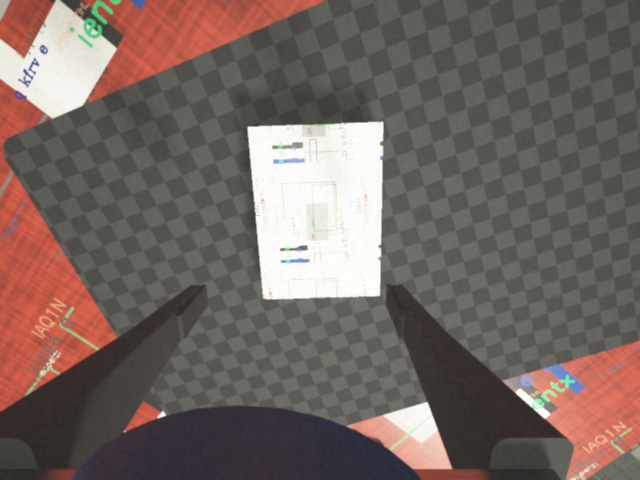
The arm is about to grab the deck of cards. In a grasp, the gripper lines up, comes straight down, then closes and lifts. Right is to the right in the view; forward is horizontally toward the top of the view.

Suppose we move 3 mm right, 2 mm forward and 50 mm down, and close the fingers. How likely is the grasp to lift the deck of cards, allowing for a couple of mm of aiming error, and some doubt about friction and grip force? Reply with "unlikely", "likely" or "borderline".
borderline
